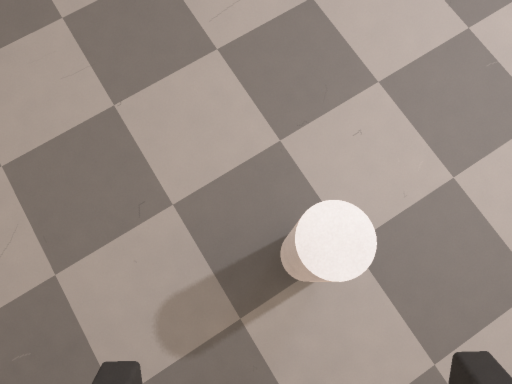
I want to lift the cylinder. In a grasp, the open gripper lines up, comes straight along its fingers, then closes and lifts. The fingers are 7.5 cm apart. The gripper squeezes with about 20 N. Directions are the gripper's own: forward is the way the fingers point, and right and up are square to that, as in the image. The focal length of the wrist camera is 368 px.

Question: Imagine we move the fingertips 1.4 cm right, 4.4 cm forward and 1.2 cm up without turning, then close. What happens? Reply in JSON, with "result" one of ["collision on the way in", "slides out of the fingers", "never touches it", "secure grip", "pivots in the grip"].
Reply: {"result": "secure grip"}
